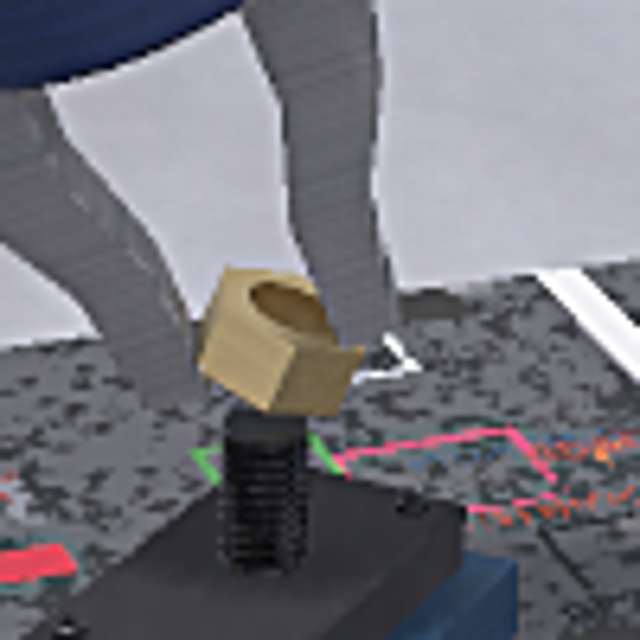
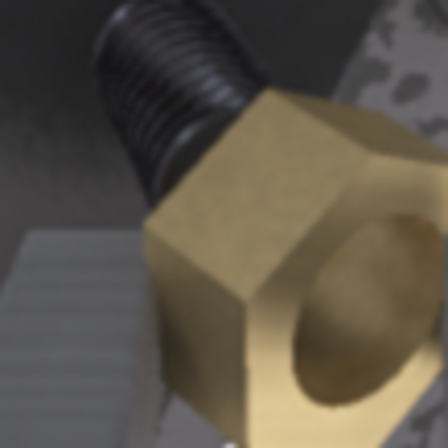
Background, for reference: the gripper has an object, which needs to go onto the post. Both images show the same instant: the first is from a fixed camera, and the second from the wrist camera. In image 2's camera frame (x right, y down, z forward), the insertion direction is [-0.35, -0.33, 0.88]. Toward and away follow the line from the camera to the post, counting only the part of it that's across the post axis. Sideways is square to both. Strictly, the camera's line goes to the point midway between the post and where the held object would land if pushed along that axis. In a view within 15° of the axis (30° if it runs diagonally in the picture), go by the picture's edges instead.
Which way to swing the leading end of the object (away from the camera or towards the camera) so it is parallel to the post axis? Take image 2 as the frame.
Away
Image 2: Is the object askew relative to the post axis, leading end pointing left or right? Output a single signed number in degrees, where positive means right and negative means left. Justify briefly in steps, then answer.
Leading end at [266, 236]
10 mm back along its center line: [370, 309]
If it were straight, that would be at [316, 325]
The difference has a component of 55.4 px right
At about 16.83 px/mm, that's 55.4 / 16.83 = 3.3 mm
Its back end leans asin(3.3 / 10) = 19° that way, so its leading end points left
Answer: -19
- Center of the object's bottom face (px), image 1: [265, 374]
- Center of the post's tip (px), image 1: [265, 421]
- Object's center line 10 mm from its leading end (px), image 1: [294, 310]
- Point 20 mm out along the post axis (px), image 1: [265, 283]
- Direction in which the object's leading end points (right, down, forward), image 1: [-0.45, 0.84, 0.30]
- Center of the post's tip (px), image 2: [236, 184]
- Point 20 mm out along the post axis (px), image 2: [333, 359]
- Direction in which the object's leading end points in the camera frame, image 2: [-0.67, -0.28, 0.68]
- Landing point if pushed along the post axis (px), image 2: [236, 181]
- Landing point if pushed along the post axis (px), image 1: [265, 421]
